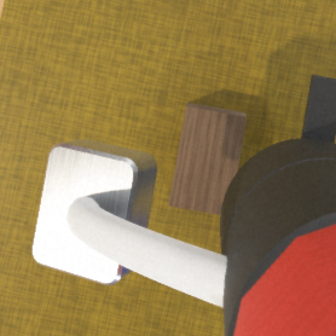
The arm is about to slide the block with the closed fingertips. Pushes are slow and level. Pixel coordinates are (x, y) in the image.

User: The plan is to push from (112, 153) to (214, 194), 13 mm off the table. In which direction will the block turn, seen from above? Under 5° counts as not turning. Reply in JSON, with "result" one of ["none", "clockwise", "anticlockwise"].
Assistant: {"result": "anticlockwise"}
